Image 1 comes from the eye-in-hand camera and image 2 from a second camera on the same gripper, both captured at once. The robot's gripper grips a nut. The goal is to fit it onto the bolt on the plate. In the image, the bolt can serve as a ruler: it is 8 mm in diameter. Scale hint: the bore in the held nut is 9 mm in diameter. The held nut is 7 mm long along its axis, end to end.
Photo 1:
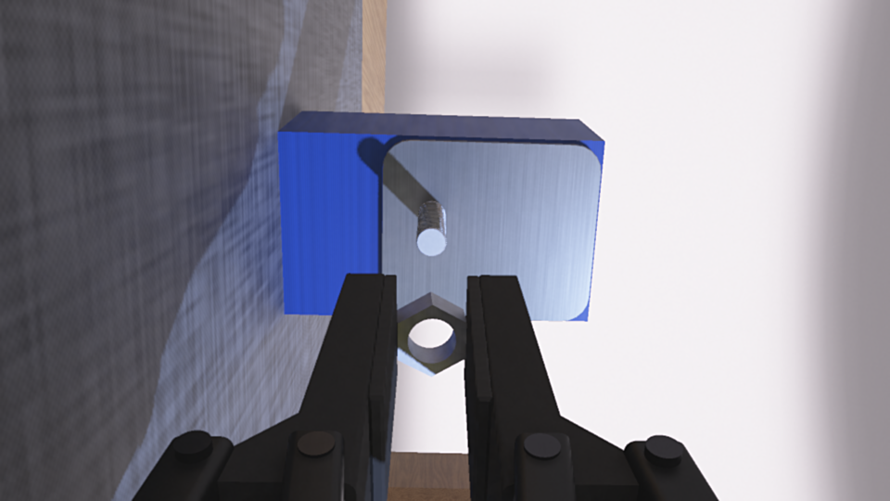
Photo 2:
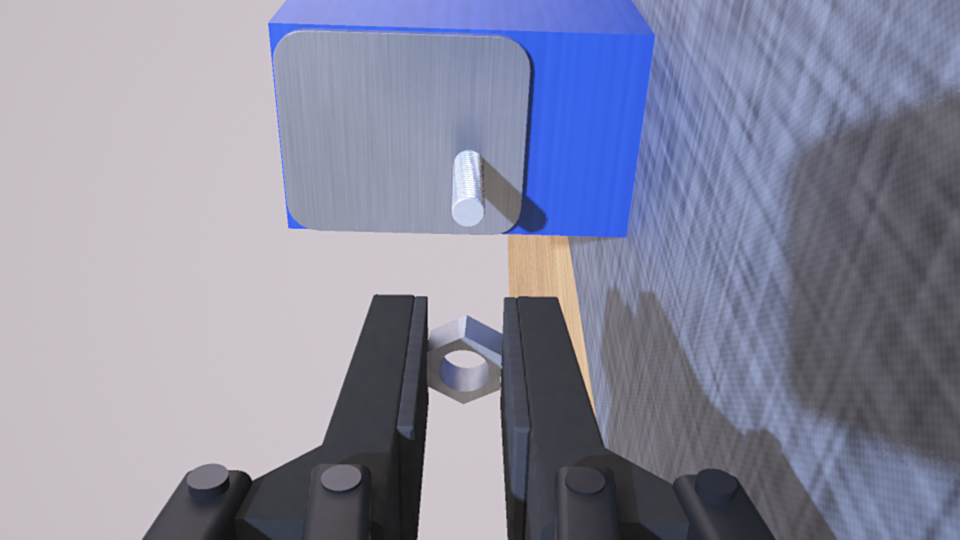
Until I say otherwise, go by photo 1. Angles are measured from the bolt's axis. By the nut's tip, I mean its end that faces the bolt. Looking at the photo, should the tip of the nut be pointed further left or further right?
It should be pointed further right.
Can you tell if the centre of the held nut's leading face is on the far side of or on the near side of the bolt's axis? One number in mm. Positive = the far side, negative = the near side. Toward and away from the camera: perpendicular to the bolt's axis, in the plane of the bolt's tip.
0
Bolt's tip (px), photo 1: (431, 242)
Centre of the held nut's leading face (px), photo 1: (430, 326)
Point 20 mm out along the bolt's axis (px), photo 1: (430, 268)
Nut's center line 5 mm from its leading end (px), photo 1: (431, 337)
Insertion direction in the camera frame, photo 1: [-0.01, -0.31, 0.95]
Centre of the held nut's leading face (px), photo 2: (466, 347)
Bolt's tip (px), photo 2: (468, 212)
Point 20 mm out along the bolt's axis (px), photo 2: (467, 255)
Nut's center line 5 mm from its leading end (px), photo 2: (464, 364)
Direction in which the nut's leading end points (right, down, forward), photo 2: [0.05, -0.51, 0.86]
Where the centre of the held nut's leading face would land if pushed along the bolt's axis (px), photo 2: (467, 211)
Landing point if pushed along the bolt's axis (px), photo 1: (431, 243)
